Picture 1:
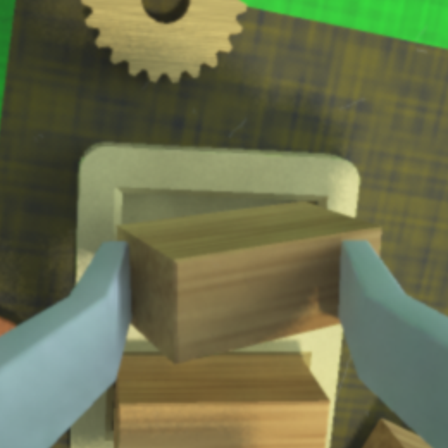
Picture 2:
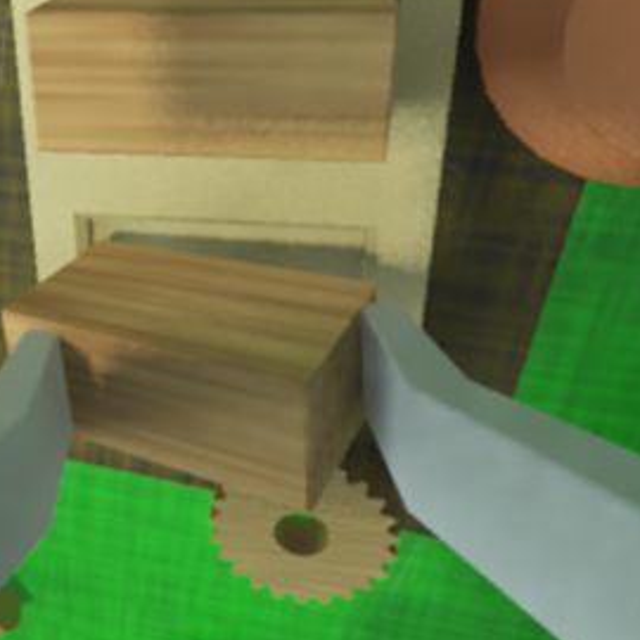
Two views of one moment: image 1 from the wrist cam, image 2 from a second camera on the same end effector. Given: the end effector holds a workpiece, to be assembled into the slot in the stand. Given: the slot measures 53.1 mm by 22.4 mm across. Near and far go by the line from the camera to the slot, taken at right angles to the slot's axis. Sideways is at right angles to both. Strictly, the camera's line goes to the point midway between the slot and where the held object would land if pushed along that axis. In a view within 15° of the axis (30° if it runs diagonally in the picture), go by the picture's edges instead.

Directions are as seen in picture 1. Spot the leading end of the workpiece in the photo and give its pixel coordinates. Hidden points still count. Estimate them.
(216, 253)
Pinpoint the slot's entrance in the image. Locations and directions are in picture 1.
(221, 239)
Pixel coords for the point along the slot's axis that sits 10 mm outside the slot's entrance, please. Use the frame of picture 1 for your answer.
(227, 249)
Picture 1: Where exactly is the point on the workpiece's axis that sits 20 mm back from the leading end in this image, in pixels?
(259, 276)
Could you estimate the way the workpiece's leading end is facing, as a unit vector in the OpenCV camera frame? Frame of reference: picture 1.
[-0.49, -0.20, 0.85]
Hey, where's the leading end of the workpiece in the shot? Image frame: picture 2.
(230, 312)
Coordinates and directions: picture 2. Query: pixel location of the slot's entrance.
(219, 281)
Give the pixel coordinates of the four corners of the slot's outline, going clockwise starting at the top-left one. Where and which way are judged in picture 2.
(83, 221), (367, 236), (357, 341), (90, 320)
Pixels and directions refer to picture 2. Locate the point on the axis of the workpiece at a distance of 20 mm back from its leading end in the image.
(176, 368)
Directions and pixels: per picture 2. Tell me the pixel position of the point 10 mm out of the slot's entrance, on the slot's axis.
(213, 306)
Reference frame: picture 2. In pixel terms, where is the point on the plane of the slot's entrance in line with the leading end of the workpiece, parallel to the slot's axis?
(236, 279)
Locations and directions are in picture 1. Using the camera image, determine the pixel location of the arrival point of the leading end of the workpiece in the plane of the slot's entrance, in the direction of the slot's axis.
(208, 241)
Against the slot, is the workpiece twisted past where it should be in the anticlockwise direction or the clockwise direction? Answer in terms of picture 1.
anticlockwise
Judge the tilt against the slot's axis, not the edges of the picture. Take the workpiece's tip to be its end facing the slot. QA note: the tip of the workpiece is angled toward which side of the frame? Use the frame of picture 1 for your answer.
Left
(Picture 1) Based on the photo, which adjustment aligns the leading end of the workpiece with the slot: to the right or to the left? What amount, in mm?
Right, 3.0 mm
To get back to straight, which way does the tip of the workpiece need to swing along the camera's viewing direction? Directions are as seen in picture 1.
Away from the camera
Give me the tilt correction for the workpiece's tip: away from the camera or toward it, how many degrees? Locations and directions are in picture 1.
Away from the camera, 11.5°
